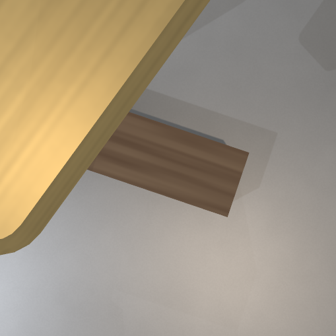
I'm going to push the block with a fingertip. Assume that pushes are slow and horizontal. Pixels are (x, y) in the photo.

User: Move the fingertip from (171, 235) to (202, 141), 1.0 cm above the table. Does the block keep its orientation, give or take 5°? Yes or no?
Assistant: No
